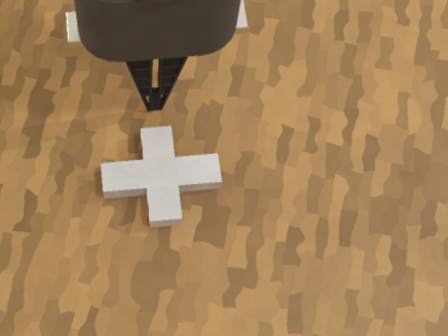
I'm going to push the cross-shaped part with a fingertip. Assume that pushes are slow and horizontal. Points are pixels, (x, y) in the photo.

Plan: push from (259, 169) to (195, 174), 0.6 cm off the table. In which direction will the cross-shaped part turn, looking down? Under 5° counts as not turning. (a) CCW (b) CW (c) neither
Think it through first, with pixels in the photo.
In the photo, it goes mostly left.
The center of mass is at (160, 176).
The push's line passes through the center of mass.
Pushing left, through the center of mass, slides it with almost no turn.
Answer: c
